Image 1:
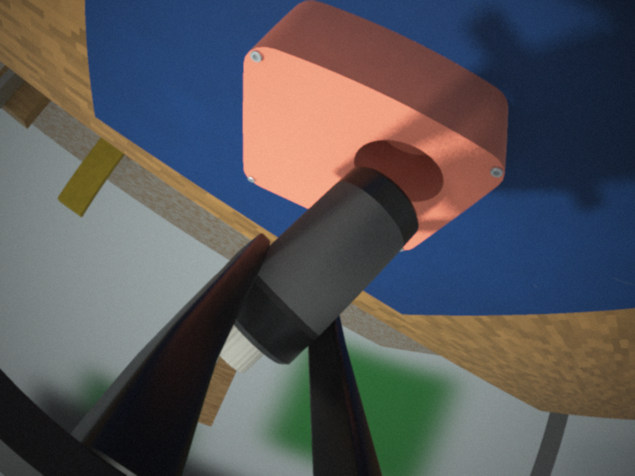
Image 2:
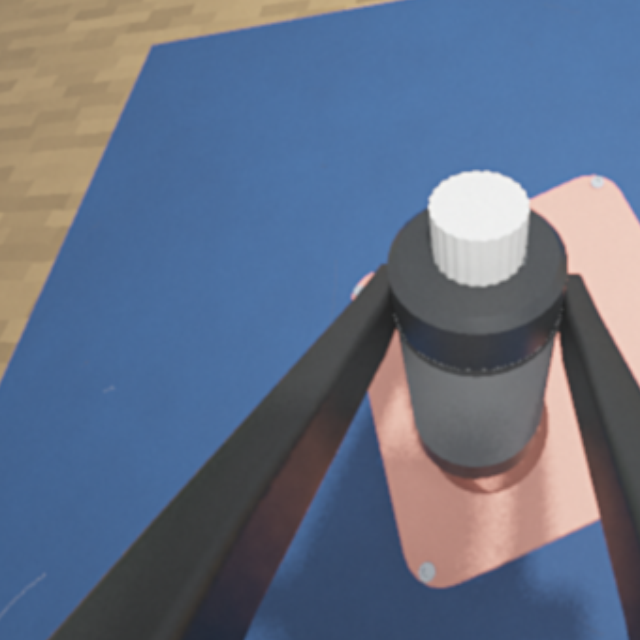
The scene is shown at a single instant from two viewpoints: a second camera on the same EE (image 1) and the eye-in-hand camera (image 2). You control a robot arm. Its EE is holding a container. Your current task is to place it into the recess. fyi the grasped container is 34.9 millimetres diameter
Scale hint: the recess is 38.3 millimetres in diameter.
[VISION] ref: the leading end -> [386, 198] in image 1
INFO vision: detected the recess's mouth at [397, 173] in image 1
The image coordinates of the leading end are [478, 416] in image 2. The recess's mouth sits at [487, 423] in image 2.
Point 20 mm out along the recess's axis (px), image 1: [384, 213]
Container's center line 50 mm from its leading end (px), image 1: [292, 291]
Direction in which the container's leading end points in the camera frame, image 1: [0.70, -0.68, 0.20]
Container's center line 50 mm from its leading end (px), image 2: [478, 313]
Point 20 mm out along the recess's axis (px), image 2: [467, 413]
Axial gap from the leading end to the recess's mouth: 14 mm
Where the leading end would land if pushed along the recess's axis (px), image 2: [491, 423]
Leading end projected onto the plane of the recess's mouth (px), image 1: [395, 171]
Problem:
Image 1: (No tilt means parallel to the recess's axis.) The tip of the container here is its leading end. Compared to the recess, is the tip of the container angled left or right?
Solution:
Right.
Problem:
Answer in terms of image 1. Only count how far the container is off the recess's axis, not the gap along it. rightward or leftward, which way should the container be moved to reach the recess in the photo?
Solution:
rightward
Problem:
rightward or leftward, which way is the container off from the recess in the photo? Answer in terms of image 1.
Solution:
leftward
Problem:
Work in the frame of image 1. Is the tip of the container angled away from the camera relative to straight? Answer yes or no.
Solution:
no
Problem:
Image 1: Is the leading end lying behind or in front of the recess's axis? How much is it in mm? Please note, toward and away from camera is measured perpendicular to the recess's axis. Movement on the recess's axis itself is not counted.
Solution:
In front, 1 mm
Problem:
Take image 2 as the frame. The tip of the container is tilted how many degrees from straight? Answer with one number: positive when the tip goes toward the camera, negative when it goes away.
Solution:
-7.4°
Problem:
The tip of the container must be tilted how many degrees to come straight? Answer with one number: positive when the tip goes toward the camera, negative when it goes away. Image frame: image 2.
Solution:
+7.4°
